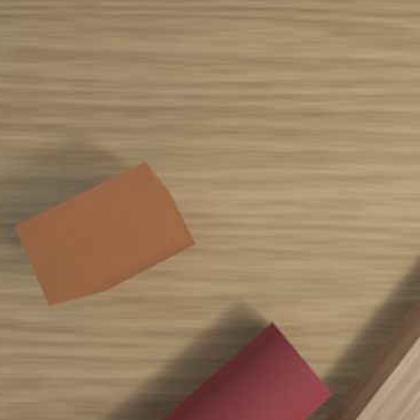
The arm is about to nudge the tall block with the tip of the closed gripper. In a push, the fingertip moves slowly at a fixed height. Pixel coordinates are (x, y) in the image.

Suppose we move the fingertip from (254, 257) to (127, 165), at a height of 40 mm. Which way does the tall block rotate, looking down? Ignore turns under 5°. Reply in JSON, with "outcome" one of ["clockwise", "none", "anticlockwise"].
{"outcome": "anticlockwise"}
